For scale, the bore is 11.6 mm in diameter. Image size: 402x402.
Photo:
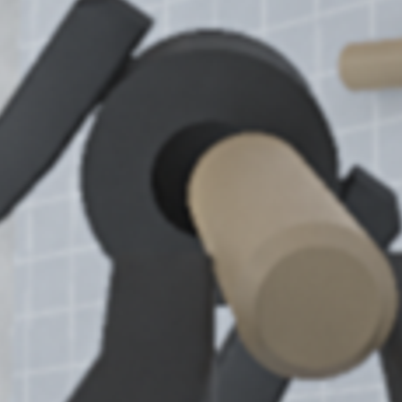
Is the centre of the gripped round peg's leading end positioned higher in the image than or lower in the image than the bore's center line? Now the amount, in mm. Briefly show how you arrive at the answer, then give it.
Tip at (249, 192), bore at (210, 180)
Gap along the axis ≈ 7.6 mm
Pushed straight in, it lands at (247, 178)
Its miss has a component of 2.6 px up in the image
Scale that way ≈ 10.28 px/mm
Offset = 2.6 / 10.28 = 0.3 mm
Answer: higher, 0.3 mm
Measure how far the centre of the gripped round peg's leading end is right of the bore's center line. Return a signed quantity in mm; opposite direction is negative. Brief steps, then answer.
Tip at (249, 192), bore at (210, 180)
Gap along the axis ≈ 7.6 mm
Pushed straight in, it lands at (247, 178)
Its miss has a component of 37.5 px right
Scale that way ≈ 10.4 px/mm
Offset = 37.5 / 10.4 = 3.6 mm
Answer: +3.6
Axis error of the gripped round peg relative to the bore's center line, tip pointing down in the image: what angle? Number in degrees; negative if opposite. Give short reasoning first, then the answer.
Tip at (249, 192)
30 mm back along its center line: (291, 263)
If it were straight, that would be at (259, 264)
The difference has a component of 1.3 px up in the image
At about 13.1 px/mm, that's 1.3 / 13.1 = 0.1 mm
Its tail end leans asin(0.1 / 30) = 0° that way
Answer: 0
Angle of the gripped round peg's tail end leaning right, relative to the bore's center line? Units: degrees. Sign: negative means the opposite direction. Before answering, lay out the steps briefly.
Tip at (249, 192)
30 mm back along its center line: (291, 263)
If it were straight, that would be at (259, 264)
The difference has a component of 32.7 px right
At about 13.43 px/mm, that's 32.7 / 13.43 = 2.4 mm
Its tail end leans asin(2.4 / 30) = 5° that way, so its tip points left
Answer: +5
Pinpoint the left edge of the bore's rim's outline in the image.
(150, 180)
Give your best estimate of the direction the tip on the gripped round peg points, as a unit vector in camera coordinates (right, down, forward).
[-0.07, -0.24, 0.97]
